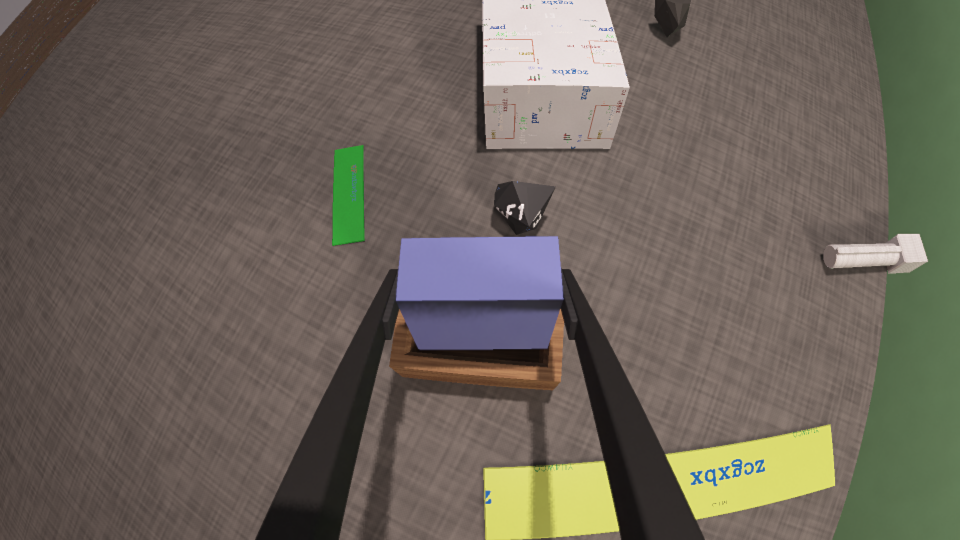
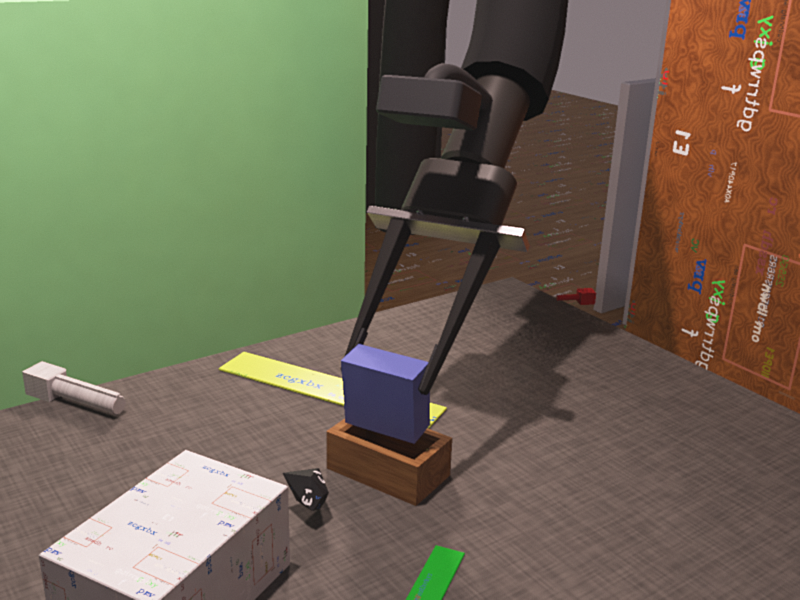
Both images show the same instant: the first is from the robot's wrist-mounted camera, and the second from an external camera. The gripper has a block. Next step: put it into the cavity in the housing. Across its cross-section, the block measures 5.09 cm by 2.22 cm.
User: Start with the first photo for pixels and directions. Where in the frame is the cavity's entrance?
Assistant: (478, 325)

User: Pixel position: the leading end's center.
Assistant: (482, 323)

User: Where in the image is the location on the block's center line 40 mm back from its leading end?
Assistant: (479, 278)

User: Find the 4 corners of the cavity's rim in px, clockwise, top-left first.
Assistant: (417, 289), (547, 299), (543, 362), (409, 350)

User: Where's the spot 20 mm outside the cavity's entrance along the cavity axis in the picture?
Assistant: (476, 311)

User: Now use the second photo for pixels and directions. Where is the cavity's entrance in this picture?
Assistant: (389, 434)

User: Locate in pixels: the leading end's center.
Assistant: (387, 423)

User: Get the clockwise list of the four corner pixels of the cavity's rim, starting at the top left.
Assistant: (342, 429), (366, 413), (436, 439), (413, 457)

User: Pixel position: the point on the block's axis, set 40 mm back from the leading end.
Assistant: (385, 372)

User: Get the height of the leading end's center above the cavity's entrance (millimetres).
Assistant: 6.9 mm

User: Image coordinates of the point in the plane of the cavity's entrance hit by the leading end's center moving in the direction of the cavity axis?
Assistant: (387, 433)

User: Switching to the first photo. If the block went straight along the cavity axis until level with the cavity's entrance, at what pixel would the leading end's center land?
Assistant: (483, 327)

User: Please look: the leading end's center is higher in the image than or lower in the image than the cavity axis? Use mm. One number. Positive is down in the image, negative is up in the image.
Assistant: +0.9

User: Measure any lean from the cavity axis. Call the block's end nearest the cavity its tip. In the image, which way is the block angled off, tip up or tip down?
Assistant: Tip down

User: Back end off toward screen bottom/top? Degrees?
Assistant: Toward screen top, 6°

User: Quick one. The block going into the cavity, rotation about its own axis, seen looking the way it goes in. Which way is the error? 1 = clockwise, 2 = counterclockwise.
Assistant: 2

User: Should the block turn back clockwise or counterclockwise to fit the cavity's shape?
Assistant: clockwise

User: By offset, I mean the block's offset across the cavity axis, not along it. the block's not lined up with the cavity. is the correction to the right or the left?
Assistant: to the left

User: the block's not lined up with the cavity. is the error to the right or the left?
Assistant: to the right

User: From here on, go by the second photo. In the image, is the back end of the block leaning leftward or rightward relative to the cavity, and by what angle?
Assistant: Leftward, 3°

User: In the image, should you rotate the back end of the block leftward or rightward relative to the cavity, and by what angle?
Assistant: Rightward, 3°

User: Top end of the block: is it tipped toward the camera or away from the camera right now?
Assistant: toward
